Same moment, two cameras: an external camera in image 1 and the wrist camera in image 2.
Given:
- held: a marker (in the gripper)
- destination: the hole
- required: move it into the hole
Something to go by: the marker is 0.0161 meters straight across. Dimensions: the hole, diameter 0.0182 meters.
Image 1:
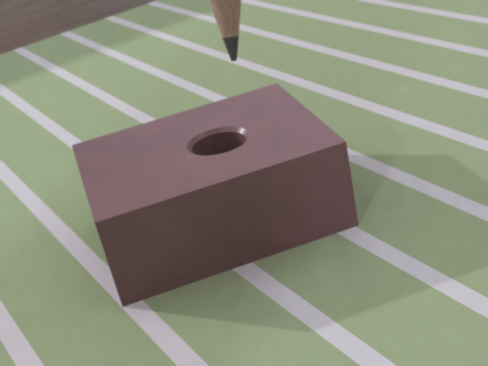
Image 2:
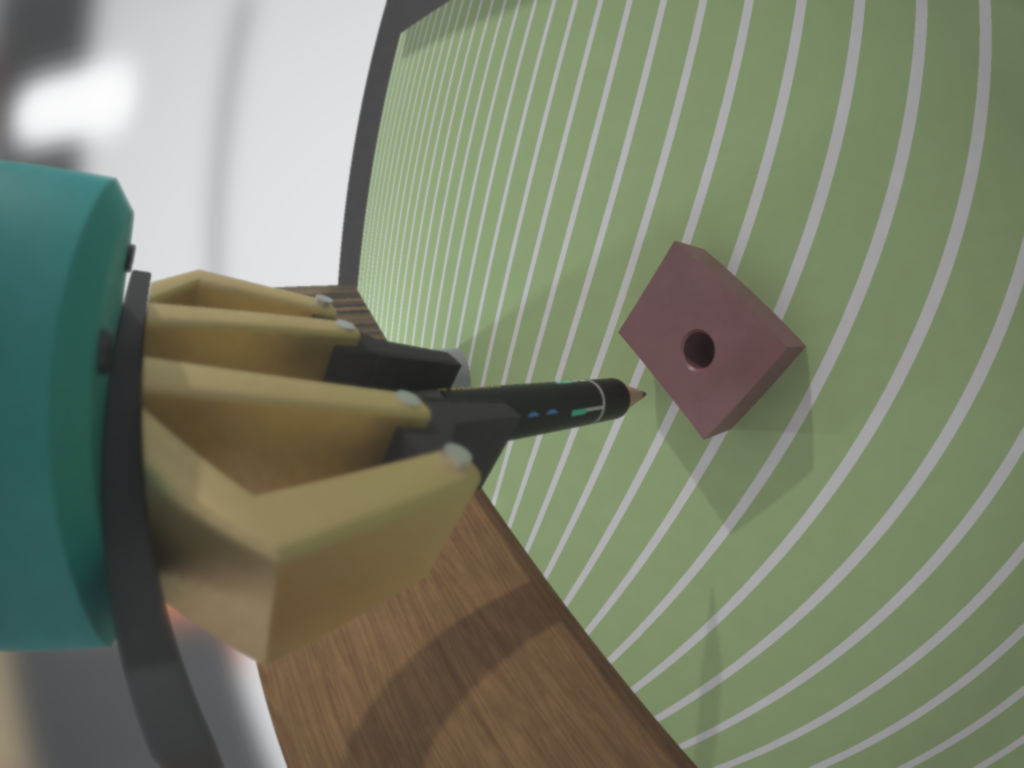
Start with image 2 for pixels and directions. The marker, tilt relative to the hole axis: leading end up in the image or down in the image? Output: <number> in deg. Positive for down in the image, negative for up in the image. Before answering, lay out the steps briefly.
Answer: Leading end at (645, 394)
50 mm back along its center line: (579, 403)
If it were straight, that would be at (559, 408)
The difference has a component of 3.9 px up in the image
At about 2.8 px/mm, that's 3.9 / 2.8 = 1.4 mm
Its tail end leans asin(1.4 / 50) = 2° that way, so its leading end points down in the image
So: +2

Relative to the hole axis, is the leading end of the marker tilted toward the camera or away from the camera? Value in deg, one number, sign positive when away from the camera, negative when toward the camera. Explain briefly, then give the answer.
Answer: Leading end at (645, 394)
50 mm back along its center line: (579, 403)
If it were straight, that would be at (559, 408)
The difference has a component of 18.3 px toward the camera
At about 1.81 px/mm, that's 18.3 / 1.81 = 10.1 mm
Its tail end leans asin(10.1 / 50) = 12° that way, so its leading end points away from the camera
So: +12

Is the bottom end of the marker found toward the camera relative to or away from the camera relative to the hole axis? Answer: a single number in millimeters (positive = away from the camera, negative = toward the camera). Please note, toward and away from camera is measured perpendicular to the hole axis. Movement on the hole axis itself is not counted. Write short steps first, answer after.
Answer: Image 2: leading end at (645, 394), hole at (697, 350)
Image 1: leading end at (234, 60), hole at (218, 140)
Let g be the gap along the axis, d the offset away from image 2's camera, and s the offset downward in image 2
s ≈ 17.0 mm
In image 2 it looks 24.6 mm out along the axis: 0.52 g + 0.85 d - 0.07 s = 24.6
In image 1 it looks 21.2 mm out along the axis: 0.91 g - 0.36 d - 0.19 s = 21.2
Solving: g = 31.3 mm, d = 11.2 mm
So: +11.2

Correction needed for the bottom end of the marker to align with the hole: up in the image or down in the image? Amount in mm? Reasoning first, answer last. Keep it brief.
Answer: Leading end at (645, 394), hole at (697, 350)
Gap along the axis ≈ 31.1 mm
Pushed straight in, it lands at (683, 387)
Its miss has a component of 34.8 px down in the image
Scale that way ≈ 2.05 px/mm
Offset = 34.8 / 2.05 = 17.0 mm
So: 17.0 mm up

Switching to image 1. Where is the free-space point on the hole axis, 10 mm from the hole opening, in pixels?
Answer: (211, 112)

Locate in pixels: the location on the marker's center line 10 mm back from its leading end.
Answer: (228, 25)

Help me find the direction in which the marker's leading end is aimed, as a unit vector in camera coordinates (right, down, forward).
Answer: [0.14, 0.95, 0.28]

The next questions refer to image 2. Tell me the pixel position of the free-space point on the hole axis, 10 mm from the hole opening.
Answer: (686, 351)

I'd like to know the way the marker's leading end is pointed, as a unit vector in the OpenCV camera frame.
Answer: [0.71, -0.04, 0.70]

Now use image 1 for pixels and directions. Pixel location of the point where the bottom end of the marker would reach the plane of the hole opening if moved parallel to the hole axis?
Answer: (254, 156)

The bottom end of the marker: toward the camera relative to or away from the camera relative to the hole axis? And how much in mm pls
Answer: 17.7 mm toward

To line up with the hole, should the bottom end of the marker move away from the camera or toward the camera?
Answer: Away

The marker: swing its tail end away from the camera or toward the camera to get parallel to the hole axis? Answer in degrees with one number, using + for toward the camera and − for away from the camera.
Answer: +11
